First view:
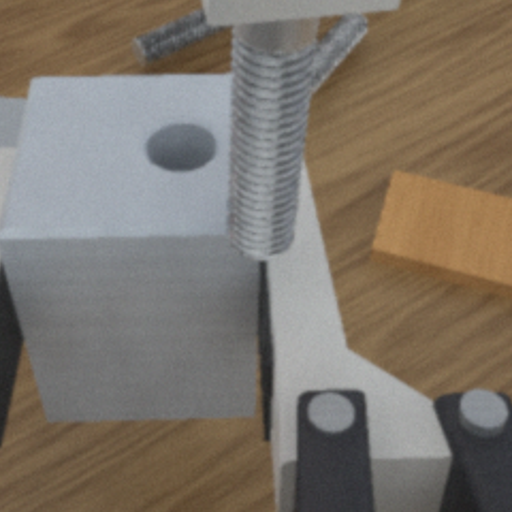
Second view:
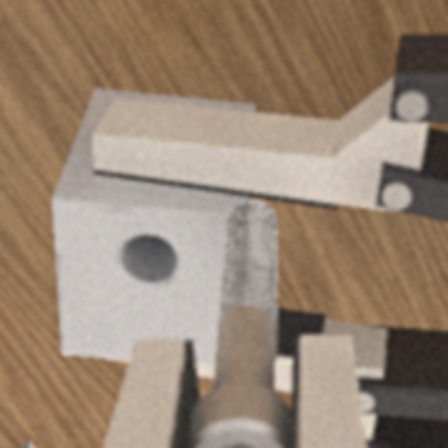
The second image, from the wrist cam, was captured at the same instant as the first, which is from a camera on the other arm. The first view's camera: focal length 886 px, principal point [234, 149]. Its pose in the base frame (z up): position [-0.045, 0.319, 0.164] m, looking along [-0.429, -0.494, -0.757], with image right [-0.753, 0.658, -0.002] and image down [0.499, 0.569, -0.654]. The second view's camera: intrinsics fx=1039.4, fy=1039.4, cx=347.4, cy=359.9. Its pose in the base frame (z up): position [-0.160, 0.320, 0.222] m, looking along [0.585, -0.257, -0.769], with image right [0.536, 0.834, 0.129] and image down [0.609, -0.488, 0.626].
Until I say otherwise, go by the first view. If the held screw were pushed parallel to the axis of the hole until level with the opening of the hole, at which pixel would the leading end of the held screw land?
[260, 237]

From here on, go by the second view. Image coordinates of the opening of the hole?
[148, 261]

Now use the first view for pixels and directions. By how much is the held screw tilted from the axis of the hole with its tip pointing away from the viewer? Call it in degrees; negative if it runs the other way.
1

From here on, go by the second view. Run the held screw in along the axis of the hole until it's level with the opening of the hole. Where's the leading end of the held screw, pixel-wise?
[253, 220]

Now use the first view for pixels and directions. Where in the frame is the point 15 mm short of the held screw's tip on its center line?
[267, 140]

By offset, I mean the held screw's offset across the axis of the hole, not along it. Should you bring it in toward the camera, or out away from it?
Out away from it

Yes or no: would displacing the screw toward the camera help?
No

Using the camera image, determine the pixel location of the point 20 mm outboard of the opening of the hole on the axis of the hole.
[173, 12]

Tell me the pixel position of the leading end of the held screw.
[260, 235]

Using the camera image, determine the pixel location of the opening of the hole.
[181, 142]

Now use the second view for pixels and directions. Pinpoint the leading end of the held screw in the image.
[253, 221]

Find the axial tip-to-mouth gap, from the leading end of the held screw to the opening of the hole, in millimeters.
0.3

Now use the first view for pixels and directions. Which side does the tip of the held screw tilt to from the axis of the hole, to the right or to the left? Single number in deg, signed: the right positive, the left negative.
-2

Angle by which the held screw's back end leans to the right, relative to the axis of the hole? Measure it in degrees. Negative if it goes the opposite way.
2

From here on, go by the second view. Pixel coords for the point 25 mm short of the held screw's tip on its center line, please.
[248, 310]

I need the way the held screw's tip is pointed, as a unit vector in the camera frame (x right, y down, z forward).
[-0.05, -0.60, 0.80]

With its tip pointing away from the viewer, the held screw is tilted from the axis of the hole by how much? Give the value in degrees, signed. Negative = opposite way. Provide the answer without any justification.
2

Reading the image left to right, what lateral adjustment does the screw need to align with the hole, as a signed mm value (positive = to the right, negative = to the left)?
-15.2 mm

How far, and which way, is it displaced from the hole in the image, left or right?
15.2 mm right
